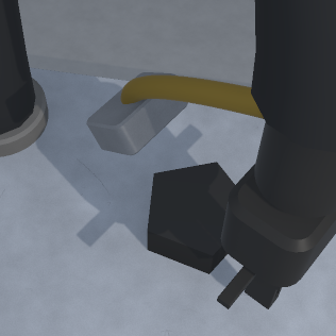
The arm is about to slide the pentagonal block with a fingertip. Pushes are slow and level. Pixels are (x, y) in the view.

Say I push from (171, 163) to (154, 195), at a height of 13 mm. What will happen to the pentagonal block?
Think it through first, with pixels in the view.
In the view, it goes mostly down.
The center of mass is at (195, 215).
The push's line passes left of the center of mass.
Pushing down, left of the center of mass, turns it counterclockwise.
Answer: It slides, and turns counterclockwise by about 25° (seen from above).
